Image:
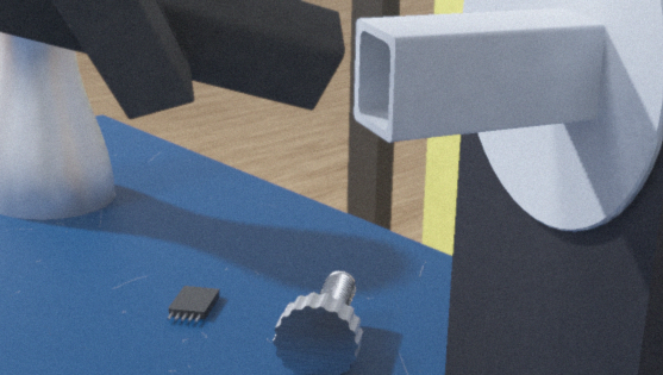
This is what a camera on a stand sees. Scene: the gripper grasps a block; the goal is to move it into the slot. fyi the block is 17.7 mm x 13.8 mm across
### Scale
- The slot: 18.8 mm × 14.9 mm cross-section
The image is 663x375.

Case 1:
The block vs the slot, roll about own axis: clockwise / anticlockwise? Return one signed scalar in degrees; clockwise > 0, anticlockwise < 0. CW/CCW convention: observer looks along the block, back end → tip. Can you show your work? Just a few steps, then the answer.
Across its tip, its midline runs from [308, 91] to [342, 30]
Matched to the slot, that would run from [312, 102] to [337, 19]
So it's rolled about 30° clockwise
So: 30
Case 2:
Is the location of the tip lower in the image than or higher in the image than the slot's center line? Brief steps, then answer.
Tip at [324, 61], slot at [373, 80]
Gap along the axis ≈ 12.3 mm
Pushed straight in, it lands at [379, 57]
Its miss has a component of 22.1 px toward the top of the picture
Scale that way ≈ 4.82 px/mm
Offset = 22.1 / 4.82 = 4.6 mm
So: Higher
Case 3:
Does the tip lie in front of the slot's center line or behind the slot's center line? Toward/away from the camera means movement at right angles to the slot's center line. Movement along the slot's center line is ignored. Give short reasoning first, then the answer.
Tip at [324, 61], slot at [373, 80]
Gap along the axis ≈ 12.3 mm
Pushed straight in, it lands at [379, 57]
Its miss has a component of 7.3 px toward the viewer
Scale that way ≈ 2.03 px/mm
Offset = 7.3 / 2.03 = 3.6 mm
So: In front
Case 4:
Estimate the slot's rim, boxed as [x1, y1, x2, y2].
[357, 28, 391, 132]
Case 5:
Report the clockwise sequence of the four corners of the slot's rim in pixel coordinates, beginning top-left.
[360, 28], [391, 44], [387, 132], [357, 112]
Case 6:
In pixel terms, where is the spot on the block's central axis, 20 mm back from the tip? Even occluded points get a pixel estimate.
[230, 35]
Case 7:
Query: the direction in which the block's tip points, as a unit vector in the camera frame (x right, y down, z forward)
[0.85, 0.16, 0.50]
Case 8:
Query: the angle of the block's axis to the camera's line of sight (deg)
70
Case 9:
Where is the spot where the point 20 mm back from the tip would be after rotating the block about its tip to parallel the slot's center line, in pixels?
[230, 68]
